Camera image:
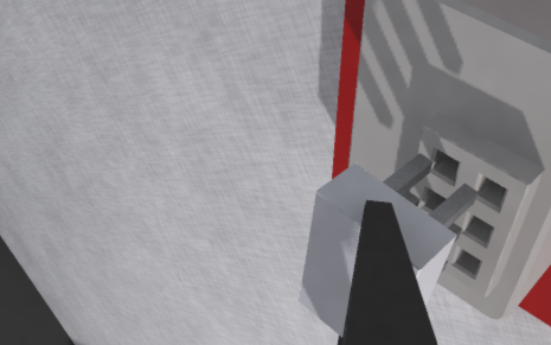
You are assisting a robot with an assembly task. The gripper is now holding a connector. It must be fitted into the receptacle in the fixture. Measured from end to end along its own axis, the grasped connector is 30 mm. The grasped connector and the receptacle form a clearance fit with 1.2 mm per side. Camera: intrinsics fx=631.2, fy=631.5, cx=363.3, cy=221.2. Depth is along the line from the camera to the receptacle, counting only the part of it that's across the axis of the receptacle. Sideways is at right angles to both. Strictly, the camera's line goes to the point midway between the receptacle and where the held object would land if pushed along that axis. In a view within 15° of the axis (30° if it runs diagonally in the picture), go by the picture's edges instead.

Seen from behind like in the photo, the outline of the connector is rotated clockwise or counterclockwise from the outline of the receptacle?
clockwise

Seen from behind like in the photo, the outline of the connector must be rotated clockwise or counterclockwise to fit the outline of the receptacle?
counterclockwise

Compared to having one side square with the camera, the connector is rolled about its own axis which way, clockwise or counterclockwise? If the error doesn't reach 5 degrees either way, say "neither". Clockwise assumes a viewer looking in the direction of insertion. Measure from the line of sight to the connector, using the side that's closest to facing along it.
Counterclockwise
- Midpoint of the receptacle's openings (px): (455, 217)
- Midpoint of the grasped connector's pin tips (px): (432, 214)
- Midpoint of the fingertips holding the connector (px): (363, 269)
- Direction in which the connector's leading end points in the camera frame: [0.63, -0.51, 0.59]
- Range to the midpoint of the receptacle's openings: 15.0 cm
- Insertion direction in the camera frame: [0.62, -0.53, 0.58]
